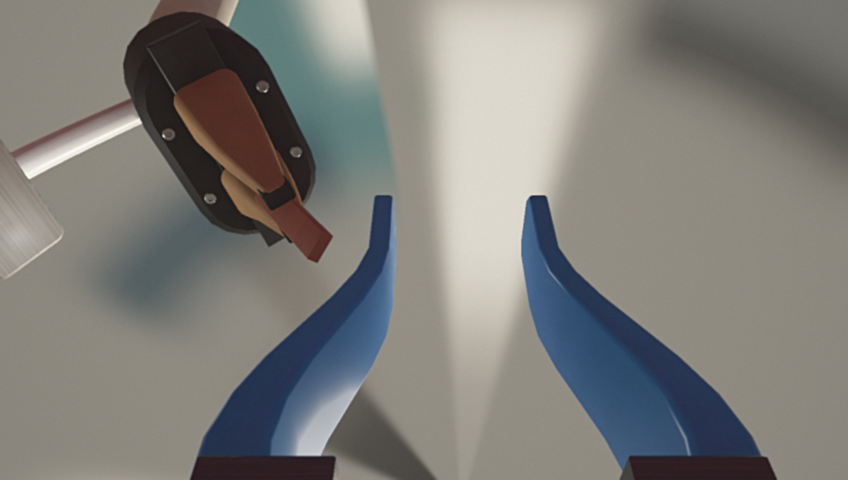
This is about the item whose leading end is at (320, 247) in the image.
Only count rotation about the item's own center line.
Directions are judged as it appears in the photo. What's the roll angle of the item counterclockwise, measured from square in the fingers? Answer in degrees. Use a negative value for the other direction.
+32

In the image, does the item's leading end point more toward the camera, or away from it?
toward

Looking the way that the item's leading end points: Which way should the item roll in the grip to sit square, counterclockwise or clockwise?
counterclockwise

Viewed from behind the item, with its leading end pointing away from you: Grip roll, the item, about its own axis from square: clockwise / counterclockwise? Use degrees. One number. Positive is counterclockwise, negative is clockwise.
-32
